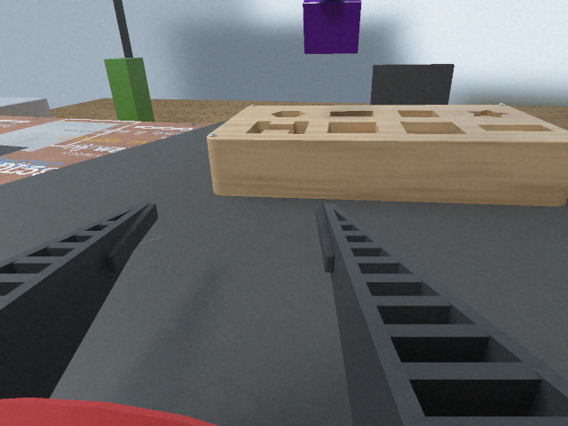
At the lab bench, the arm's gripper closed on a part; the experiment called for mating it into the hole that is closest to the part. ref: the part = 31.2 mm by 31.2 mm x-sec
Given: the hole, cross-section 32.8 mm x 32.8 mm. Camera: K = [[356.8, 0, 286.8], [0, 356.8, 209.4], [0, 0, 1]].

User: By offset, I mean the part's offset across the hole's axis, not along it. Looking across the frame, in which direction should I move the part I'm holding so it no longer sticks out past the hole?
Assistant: To the right.
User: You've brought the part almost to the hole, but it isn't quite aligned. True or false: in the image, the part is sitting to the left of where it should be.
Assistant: True
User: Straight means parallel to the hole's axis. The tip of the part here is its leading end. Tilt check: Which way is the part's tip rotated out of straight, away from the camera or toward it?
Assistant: The tip is rotated 22° away from the camera.
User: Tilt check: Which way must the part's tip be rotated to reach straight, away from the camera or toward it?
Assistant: The tip must be rotated 22° toward the camera.
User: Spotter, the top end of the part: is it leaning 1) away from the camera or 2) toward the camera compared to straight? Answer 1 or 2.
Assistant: 2
